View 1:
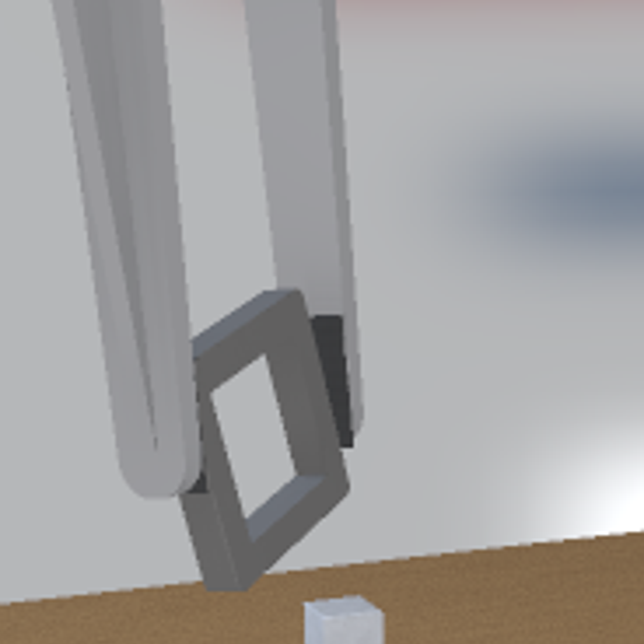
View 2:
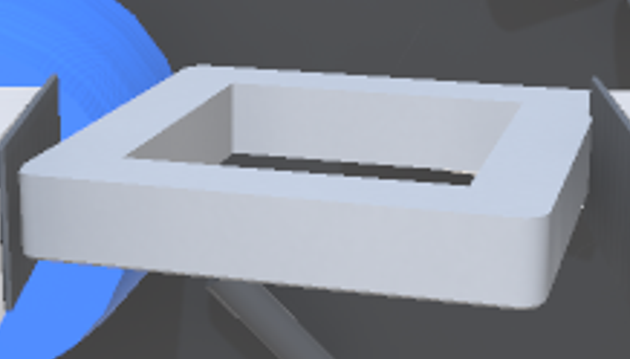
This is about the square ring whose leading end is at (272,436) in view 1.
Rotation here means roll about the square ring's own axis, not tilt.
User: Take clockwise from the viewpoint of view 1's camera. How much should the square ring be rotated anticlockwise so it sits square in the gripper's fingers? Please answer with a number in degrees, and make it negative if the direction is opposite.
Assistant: -15

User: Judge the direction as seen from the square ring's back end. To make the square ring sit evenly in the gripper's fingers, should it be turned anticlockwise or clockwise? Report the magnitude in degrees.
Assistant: Anticlockwise, 15°

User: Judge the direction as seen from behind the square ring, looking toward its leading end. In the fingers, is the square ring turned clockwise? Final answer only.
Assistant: Yes
